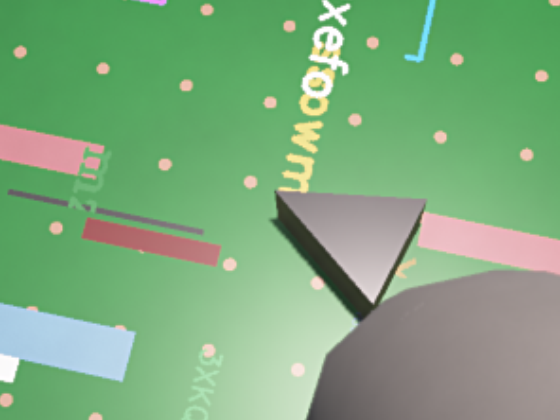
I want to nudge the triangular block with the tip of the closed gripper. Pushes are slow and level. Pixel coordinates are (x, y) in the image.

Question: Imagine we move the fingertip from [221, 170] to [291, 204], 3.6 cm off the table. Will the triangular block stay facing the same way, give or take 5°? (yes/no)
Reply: yes
